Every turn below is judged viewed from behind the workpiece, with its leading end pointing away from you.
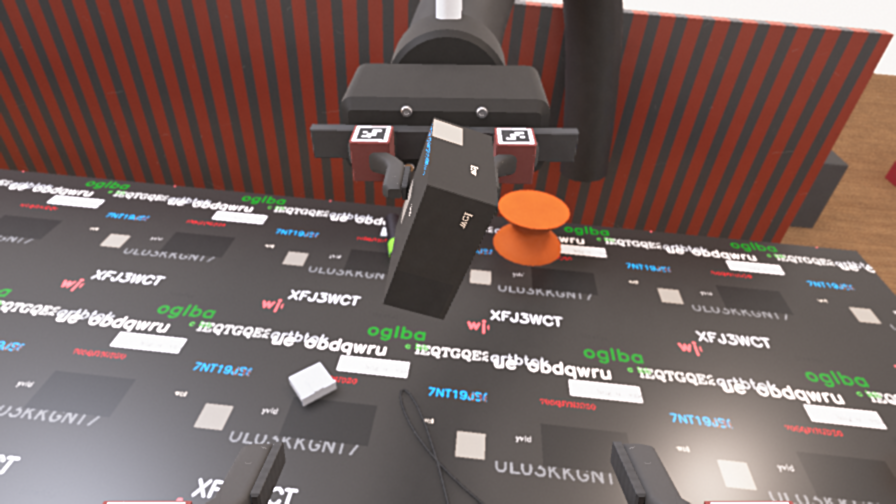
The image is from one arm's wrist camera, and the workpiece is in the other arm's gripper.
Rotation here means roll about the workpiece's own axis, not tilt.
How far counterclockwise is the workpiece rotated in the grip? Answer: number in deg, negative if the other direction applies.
18.7
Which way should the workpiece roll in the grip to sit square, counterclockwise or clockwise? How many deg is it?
18.7 degrees clockwise
